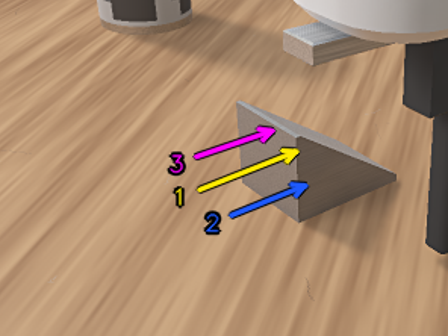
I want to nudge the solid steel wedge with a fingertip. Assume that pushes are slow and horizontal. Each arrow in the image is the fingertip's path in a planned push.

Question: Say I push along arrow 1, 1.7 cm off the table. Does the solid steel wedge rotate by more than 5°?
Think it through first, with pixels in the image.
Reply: The push goes from (199, 189) to (295, 151).
In the image, it goes mostly right.
The center of mass is at (305, 160). Projected to the push's height, it's at (305, 148).
The push's line passes through the center of mass.
Pushing right, through the center of mass, slides it with almost no turn.
Answer: No
